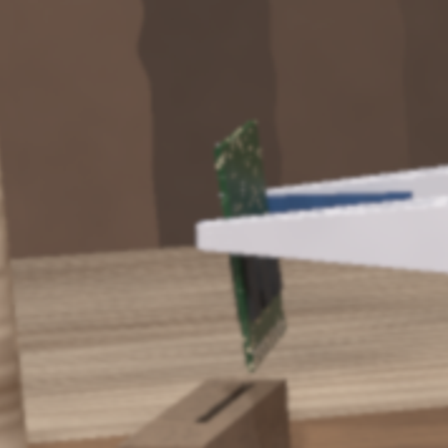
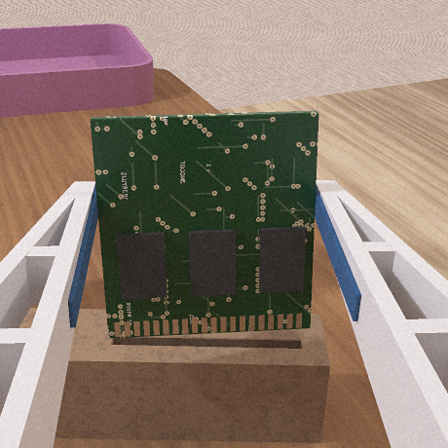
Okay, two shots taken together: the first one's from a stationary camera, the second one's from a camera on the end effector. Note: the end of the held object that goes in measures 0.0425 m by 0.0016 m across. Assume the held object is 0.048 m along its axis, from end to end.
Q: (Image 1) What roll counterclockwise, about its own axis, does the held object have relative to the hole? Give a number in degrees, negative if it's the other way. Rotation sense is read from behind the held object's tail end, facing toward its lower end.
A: +4
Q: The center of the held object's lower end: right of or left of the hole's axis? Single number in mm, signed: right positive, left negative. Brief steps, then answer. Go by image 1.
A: Lower end at (267, 351), hole at (226, 401)
Gap along the axis ≈ 11.0 mm
Pushed straight in, it lands at (270, 401)
Its miss has a component of 44.3 px right
Scale that way ≈ 4.59 px/mm
Offset = 44.3 / 4.59 = 9.7 mm
So: +9.7
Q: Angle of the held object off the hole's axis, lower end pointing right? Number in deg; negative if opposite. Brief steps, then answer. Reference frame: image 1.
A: Lower end at (267, 351)
30 mm back along its center line: (247, 215)
If it were straight, that would be at (260, 214)
The difference has a component of 12.7 px left
At about 4.66 px/mm, that's 12.7 / 4.66 = 2.7 mm
Its tail end leans asin(2.7 / 30) = 5° that way, so its lower end points right
So: +5
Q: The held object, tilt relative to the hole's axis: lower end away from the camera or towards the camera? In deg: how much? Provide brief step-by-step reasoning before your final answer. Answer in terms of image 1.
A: If it were straight, the held object would be seen about 80° from end-on
It's seen about 79° from end-on
Its tail end leans 80 - 79 = 1° towards the camera, so its lower end points away from the camera
So: away, 1°
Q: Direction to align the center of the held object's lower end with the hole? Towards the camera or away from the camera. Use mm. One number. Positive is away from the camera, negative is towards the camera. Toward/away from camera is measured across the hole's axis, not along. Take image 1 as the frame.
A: +1.8
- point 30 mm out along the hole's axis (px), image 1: (218, 265)
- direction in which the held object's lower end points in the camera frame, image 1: [0.13, 0.96, 0.25]
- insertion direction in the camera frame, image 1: [0.04, 0.97, 0.23]
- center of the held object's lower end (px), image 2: (210, 331)
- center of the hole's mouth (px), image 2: (207, 341)
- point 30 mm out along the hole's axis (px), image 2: (209, 230)
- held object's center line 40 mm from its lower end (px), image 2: (206, 153)
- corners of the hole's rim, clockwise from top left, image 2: (113, 335), (300, 339), (301, 347), (111, 344)
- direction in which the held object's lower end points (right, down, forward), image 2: [0.01, 0.94, 0.35]
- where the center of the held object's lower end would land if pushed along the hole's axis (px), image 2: (209, 371)
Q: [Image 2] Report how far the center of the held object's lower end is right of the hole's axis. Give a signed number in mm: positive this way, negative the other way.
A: +0.6
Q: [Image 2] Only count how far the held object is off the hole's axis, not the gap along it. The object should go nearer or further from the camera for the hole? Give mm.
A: Further, 9.8 mm.
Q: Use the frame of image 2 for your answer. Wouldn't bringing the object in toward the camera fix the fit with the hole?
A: No
